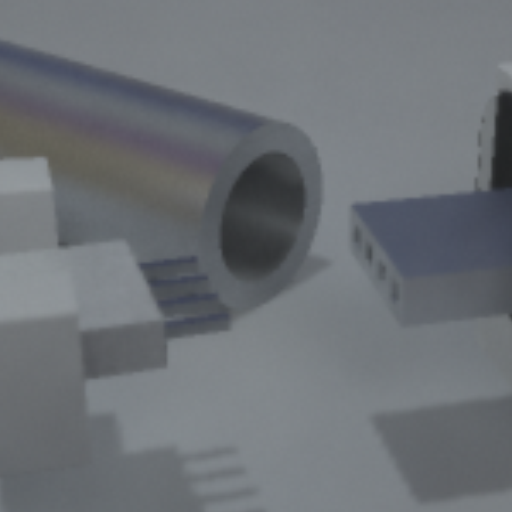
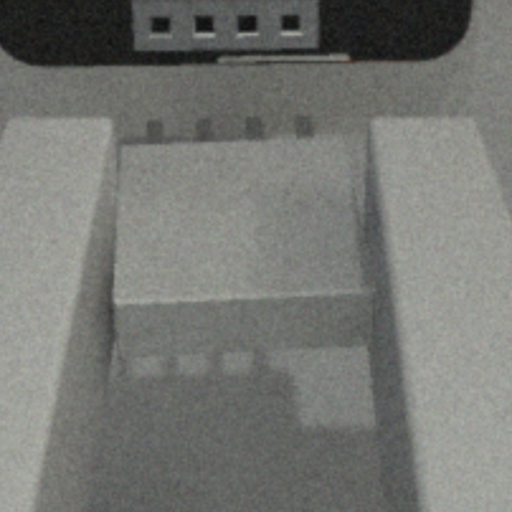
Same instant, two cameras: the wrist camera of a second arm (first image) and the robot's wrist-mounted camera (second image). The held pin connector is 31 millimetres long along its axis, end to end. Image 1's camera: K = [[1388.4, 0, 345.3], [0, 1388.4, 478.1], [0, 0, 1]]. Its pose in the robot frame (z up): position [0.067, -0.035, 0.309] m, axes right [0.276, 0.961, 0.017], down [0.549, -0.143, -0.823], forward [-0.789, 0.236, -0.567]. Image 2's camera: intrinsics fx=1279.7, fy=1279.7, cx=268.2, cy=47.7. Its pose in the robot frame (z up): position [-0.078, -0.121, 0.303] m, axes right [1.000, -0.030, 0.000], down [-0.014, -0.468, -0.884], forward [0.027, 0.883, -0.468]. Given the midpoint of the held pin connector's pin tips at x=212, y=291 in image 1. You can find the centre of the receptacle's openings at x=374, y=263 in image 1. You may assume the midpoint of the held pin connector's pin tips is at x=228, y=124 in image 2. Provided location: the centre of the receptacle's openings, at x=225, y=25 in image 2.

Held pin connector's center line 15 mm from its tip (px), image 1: x=85, y=309
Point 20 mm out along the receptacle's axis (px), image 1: x=212, y=281
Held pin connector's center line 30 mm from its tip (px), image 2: x=245, y=314
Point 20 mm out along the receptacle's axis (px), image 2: x=226, y=114
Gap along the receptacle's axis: 20.0 mm
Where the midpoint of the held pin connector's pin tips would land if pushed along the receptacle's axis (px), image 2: x=228, y=34
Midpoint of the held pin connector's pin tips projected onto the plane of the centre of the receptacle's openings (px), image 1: x=375, y=273
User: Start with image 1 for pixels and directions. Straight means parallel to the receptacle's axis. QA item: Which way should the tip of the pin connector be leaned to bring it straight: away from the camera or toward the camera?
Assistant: The tip should be leaned 2° toward the camera.
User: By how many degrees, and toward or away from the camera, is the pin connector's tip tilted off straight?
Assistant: 2 degrees, away from the camera.
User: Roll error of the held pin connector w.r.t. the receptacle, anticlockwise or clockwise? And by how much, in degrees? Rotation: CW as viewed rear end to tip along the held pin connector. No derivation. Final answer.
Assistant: 0 degrees
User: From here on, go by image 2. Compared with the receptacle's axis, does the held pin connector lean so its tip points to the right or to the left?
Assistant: Left
